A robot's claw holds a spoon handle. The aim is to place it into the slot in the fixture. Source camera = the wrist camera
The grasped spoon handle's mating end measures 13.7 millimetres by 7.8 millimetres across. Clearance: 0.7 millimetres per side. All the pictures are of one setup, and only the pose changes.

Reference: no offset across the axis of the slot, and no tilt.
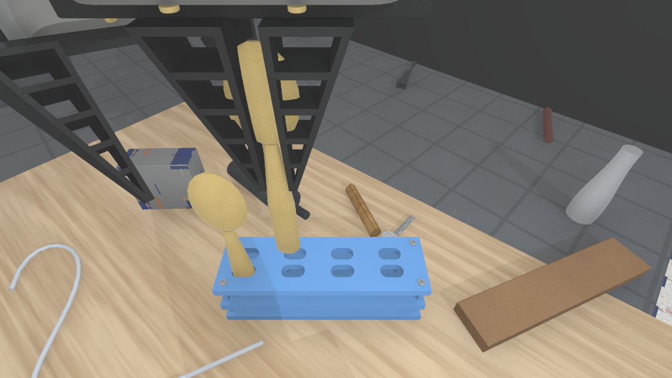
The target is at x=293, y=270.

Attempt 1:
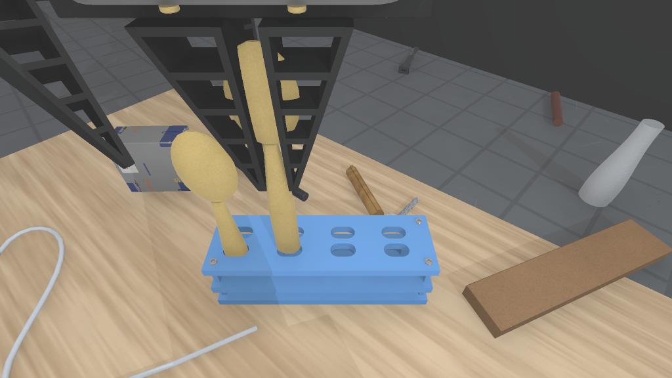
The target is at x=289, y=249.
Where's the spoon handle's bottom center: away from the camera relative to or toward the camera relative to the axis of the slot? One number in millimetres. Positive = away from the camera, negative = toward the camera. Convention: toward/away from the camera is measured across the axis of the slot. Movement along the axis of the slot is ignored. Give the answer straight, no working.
-0.3
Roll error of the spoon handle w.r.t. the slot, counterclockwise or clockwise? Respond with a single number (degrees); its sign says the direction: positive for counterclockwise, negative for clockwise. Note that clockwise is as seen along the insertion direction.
0
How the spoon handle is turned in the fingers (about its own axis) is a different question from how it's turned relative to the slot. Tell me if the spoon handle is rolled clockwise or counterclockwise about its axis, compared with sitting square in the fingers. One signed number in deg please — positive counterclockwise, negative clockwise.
0
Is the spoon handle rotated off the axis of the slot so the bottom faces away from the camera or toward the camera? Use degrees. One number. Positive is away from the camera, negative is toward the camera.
0

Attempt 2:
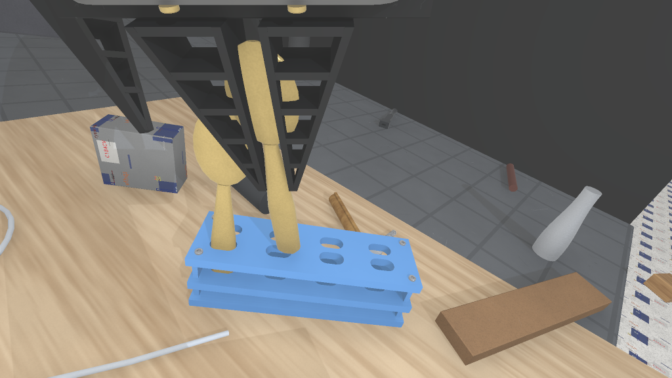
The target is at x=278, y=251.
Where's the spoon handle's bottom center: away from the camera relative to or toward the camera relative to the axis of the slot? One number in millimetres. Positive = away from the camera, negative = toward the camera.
0.8
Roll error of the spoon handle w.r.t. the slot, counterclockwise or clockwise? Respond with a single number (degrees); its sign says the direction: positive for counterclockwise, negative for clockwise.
-6
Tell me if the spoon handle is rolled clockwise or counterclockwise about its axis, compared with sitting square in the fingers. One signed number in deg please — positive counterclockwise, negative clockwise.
-6
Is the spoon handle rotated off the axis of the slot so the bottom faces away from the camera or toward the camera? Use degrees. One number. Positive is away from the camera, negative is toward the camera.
10

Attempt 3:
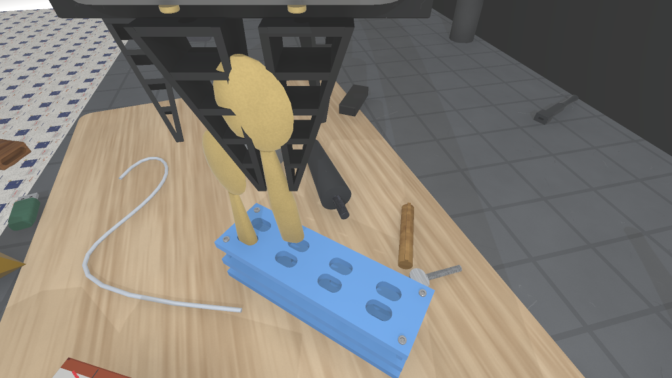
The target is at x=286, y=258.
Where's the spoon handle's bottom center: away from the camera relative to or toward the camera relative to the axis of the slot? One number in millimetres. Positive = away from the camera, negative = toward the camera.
4.2
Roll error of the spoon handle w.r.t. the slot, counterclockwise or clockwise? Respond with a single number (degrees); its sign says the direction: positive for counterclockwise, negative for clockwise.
24
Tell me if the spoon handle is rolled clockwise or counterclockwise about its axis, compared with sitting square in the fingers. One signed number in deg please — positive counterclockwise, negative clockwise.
-7
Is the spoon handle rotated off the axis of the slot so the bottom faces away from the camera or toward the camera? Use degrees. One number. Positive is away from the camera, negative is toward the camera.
8

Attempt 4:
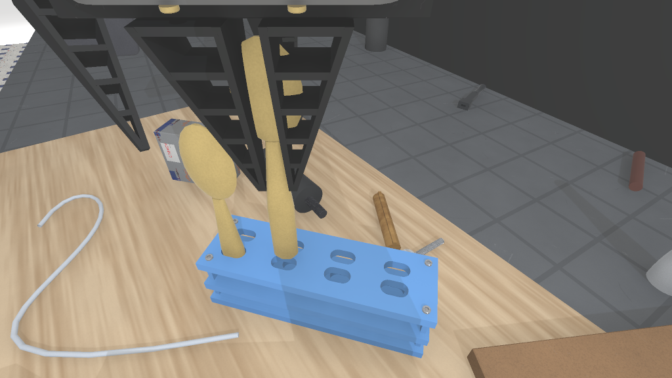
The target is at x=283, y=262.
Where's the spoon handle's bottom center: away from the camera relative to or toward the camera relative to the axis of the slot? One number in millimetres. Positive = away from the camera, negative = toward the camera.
3.5
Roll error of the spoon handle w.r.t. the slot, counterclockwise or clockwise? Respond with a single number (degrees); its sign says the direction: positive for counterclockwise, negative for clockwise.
15
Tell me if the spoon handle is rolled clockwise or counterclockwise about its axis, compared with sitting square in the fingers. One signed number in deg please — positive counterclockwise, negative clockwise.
0
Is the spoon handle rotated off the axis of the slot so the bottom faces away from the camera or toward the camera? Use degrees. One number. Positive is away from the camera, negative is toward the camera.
0

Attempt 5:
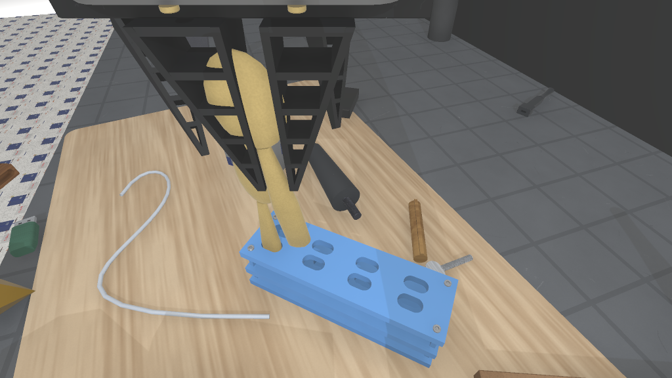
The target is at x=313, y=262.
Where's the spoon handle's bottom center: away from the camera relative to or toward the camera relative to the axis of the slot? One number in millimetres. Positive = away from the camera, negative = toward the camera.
1.6
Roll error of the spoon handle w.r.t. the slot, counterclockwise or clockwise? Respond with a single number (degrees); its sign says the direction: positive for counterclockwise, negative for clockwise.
25
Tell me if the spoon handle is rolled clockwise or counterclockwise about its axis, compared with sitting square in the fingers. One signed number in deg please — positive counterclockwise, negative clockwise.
0
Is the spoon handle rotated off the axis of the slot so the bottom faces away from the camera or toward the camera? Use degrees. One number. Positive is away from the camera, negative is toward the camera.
4

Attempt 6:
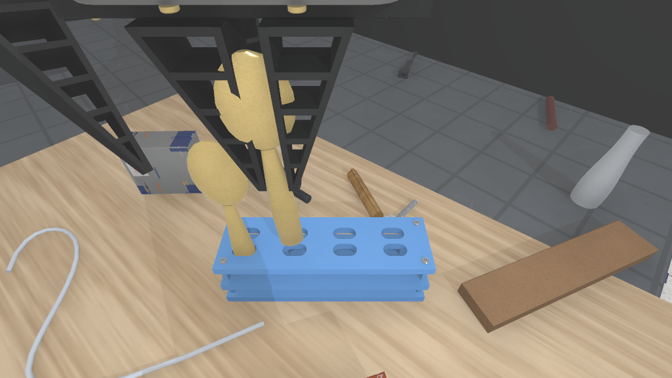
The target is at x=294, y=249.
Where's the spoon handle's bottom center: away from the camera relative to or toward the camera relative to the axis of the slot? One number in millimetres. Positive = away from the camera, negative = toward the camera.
-1.6
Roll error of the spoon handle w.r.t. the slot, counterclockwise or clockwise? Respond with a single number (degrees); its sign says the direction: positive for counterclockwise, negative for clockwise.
12
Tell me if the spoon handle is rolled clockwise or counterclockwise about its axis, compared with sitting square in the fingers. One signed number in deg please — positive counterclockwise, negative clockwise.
12
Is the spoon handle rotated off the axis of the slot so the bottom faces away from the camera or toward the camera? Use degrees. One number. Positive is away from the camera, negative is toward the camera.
6

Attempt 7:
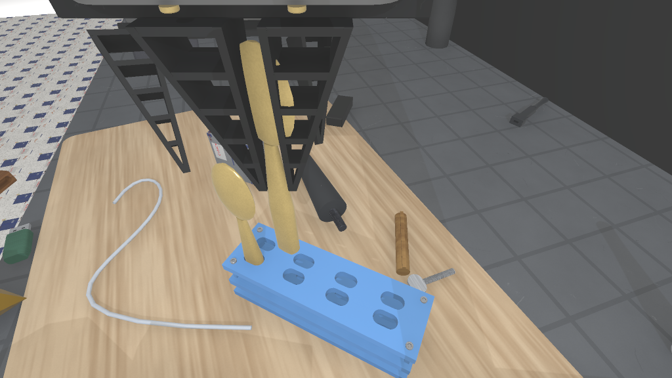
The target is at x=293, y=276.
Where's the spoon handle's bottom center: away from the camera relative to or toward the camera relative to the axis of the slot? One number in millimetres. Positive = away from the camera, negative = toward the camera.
0.4
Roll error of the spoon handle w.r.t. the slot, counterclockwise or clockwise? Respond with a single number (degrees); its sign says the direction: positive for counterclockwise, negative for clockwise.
0
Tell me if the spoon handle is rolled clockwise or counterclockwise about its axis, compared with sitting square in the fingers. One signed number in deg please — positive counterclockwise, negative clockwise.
-26
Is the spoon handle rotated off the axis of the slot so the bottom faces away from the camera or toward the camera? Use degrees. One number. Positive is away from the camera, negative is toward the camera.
0
